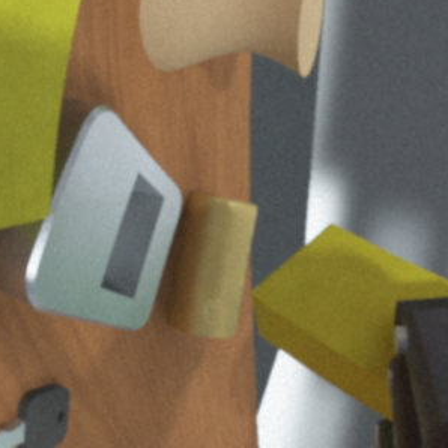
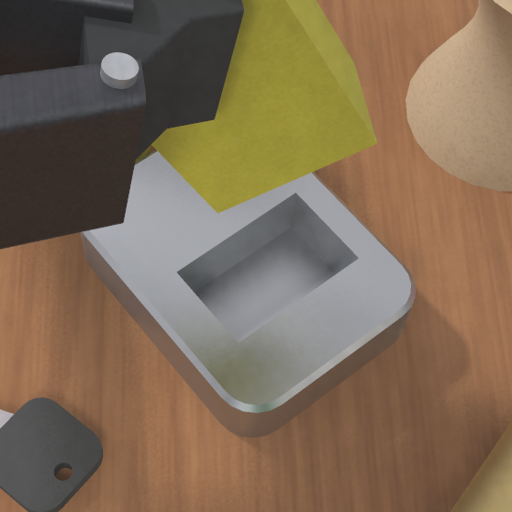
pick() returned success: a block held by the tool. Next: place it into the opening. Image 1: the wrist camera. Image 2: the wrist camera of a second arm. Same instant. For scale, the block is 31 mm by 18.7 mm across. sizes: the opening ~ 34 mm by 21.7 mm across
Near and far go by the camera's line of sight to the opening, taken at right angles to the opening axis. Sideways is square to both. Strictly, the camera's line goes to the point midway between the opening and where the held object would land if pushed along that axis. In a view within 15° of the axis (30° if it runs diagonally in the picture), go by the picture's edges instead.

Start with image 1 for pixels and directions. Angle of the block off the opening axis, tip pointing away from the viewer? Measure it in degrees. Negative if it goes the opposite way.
21

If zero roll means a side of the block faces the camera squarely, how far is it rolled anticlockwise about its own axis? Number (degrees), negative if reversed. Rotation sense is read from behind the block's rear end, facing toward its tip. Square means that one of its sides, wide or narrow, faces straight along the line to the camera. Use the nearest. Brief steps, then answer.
Across its tip, its midline runs from (254, 311) to (327, 246)
Square to the camera, that would run from (263, 322) to (322, 232)
So it's rolled about 30° clockwise
So: -30

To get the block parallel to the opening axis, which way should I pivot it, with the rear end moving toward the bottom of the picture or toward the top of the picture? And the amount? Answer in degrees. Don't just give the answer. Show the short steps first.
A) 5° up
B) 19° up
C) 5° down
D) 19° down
Tip at (293, 277)
20 mm back along its center line: (355, 315)
If it were straight, that would be at (368, 290)
The difference has a component of 25.4 px toward the bottom of the picture
At about 3.83 px/mm, that's 25.4 / 3.83 = 6.6 mm
Its rear end leans asin(6.6 / 20) = 19° that way, so its tip points toward the top of the picture
So: B

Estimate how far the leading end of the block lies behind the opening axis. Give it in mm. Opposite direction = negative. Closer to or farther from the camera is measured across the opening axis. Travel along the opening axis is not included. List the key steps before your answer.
Image 1: tip at (293, 277), opening at (134, 238)
Image 2: tip at (287, 141), opening at (268, 265)
Let g be the gap along the axis, d the offset away from image 1's camera, and s the offset downward in image 1
s ≈ 0.2 mm
In image 1 it looks 42.1 mm out along the axis: 0.89 g + 0.46 d = 42.1
In image 2 it looks 1.0 mm across the axis (right is positive): 0.8 d - 0.61 s = 1.0
Solving: g = 46.6 mm, d = 1.4 mm
So: 1.4

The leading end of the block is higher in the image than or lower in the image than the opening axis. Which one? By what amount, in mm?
lower, 0.2 mm

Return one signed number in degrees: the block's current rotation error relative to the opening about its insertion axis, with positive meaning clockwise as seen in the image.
29

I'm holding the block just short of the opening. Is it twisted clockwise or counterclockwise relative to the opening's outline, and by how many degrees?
Clockwise, 29 degrees.

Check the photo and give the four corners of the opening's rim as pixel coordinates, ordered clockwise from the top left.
(138, 171), (164, 197), (133, 299), (100, 287)

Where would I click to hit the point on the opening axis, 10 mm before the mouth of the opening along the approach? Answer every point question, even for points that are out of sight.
(165, 247)

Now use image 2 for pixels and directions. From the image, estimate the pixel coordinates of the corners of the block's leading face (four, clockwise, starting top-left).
(209, 138), (352, 71), (373, 144), (223, 210)

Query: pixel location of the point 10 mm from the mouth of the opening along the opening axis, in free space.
(270, 241)

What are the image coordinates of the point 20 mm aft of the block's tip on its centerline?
(238, 76)

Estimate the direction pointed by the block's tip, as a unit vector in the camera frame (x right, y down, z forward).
[0.47, 0.38, 0.80]

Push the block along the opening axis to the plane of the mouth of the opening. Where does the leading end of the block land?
(272, 269)

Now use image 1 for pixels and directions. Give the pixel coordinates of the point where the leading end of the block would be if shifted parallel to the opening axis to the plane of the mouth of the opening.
(136, 239)
